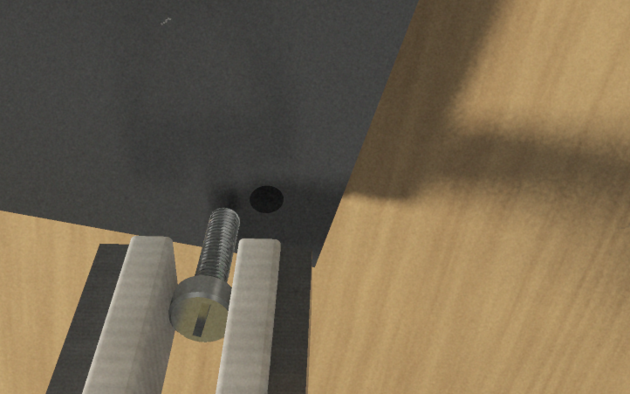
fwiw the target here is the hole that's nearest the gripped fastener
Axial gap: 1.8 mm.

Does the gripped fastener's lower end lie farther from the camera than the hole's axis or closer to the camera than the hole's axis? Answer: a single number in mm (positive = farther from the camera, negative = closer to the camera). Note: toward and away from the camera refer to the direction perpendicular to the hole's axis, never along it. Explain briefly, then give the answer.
Tip at [225, 219], hole at [266, 199]
Gap along the axis ≈ 1.8 mm
Pushed straight in, it lands at [225, 212]
Its miss has a component of 12.2 px farther from the camera
Scale that way ≈ 4.95 px/mm
Offset = 12.2 / 4.95 = 2.5 mm
Final answer: 2.5
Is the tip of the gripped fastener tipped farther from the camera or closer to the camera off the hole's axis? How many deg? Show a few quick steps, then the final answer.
Tip at [225, 219]
20 mm back along its center line: [206, 300]
If it were straight, that would be at [224, 303]
The difference has a component of 2.2 px closer to the camera
At about 5.15 px/mm, that's 2.2 / 5.15 = 0.4 mm
Its tail end leans asin(0.4 / 20) = 1° that way, so its tip points farther from the camera
Final answer: 1 deg farther
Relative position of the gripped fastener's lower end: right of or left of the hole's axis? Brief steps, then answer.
Tip at [225, 219], hole at [266, 199]
Gap along the axis ≈ 1.8 mm
Pushed straight in, it lands at [225, 212]
Its miss has a component of 41.8 px left
Scale that way ≈ 6.15 px/mm
Offset = 41.8 / 6.15 = 6.8 mm
Final answer: Left
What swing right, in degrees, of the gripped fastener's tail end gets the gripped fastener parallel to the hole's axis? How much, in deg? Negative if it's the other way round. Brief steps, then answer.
Tip at [225, 219]
20 mm back along its center line: [206, 300]
If it were straight, that would be at [224, 303]
The difference has a component of 18.2 px left
At about 7.02 px/mm, that's 18.2 / 7.02 = 2.6 mm
Its tail end leans asin(2.6 / 20) = 7° that way, so its tip points right
Final answer: 7
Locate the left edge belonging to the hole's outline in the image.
[249, 199]
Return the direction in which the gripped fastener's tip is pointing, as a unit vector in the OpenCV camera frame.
[0.03, -0.60, 0.80]
